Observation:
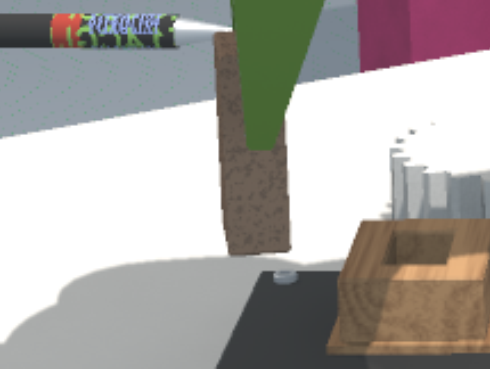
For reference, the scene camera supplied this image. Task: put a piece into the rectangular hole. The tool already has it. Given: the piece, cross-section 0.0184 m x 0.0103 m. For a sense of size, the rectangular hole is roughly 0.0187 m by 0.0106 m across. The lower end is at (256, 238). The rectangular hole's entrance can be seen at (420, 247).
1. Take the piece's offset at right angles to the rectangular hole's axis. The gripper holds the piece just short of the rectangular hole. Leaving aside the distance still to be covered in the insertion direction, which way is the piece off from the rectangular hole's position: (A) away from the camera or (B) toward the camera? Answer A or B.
B
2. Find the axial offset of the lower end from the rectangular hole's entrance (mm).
9
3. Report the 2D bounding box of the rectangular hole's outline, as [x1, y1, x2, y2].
[383, 230, 455, 264]
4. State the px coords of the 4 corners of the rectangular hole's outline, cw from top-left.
(395, 230), (455, 230), (445, 264), (383, 264)
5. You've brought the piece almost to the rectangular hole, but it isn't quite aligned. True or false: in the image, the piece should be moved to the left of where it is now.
False
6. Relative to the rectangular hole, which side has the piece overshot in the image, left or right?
Left
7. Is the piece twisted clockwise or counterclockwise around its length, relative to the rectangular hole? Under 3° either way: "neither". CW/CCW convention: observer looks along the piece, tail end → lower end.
counterclockwise
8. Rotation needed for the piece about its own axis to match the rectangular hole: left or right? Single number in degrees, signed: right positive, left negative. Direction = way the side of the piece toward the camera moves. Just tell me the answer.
-12.9
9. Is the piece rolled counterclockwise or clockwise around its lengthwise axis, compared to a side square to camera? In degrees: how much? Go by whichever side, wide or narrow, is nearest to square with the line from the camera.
3.1° counterclockwise
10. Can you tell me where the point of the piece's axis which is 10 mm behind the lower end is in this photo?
(253, 180)
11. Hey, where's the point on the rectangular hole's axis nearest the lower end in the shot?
(418, 196)
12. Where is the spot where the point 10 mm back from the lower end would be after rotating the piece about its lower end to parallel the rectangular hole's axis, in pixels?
(253, 180)
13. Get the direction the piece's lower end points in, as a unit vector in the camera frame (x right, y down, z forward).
[0.04, 0.99, 0.13]
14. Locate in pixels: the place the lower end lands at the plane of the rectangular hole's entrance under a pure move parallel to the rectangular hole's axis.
(258, 290)
